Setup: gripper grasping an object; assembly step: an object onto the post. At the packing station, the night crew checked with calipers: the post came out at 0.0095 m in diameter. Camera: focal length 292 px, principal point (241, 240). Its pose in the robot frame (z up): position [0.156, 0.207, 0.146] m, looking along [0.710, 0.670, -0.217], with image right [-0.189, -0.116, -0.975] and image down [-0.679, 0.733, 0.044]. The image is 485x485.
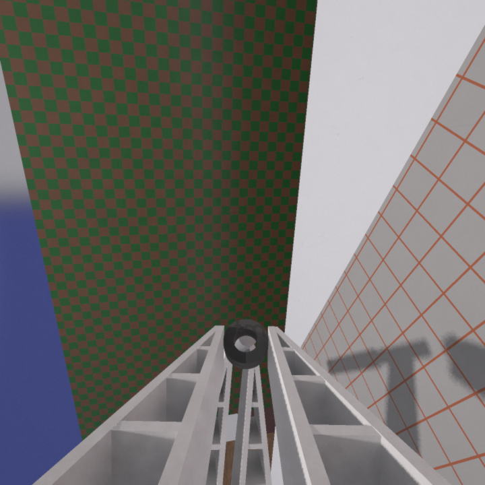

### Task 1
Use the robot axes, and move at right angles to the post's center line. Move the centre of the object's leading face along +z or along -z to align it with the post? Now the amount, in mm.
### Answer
4.6 mm -z
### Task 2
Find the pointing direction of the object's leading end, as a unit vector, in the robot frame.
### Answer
[0.06, 0.99, -0.16]
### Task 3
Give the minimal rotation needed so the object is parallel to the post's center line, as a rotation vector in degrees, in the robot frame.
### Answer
[8, -3, -16]
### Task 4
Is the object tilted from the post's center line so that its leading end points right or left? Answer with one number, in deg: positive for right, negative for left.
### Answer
11
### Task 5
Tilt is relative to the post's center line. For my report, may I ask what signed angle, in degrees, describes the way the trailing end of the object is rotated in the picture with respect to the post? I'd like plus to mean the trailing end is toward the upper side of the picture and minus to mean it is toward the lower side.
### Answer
+14°
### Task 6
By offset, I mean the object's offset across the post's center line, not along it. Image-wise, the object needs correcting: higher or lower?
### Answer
Higher
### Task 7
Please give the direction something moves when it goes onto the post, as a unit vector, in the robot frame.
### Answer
[0.33, 0.94, 0.00]
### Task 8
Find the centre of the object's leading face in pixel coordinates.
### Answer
(246, 346)
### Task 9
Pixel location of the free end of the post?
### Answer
(247, 336)
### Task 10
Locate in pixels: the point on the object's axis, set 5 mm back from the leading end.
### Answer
(245, 342)
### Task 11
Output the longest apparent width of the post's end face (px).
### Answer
20
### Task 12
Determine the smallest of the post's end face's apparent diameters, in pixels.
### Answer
18
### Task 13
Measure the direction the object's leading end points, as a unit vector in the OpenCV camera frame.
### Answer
[0.03, 0.67, 0.74]
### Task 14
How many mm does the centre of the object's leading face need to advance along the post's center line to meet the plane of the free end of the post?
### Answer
Hard to tell from nearly end-on: probably 11 to 27 mm. A side view would help.
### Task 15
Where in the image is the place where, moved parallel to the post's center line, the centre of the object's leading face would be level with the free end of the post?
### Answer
(240, 351)
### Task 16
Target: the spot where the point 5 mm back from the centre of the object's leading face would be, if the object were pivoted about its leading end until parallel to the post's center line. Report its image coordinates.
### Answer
(248, 345)
